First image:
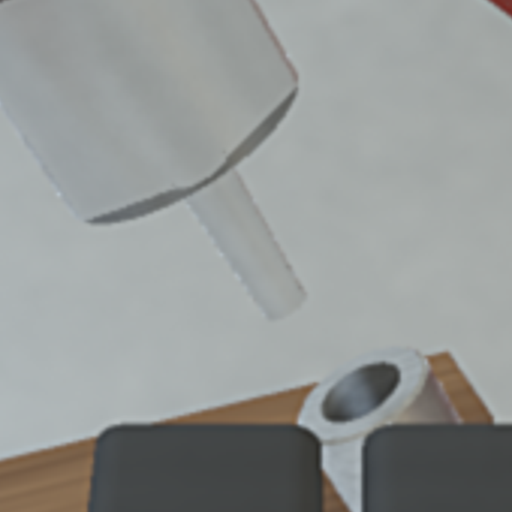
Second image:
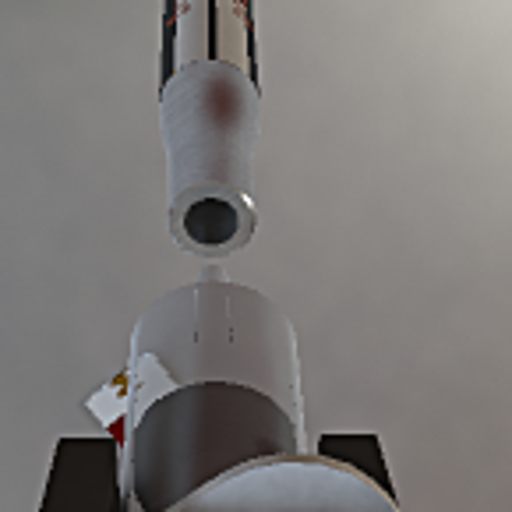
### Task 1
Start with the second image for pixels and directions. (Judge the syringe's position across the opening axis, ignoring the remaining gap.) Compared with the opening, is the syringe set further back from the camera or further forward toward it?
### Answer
Further back
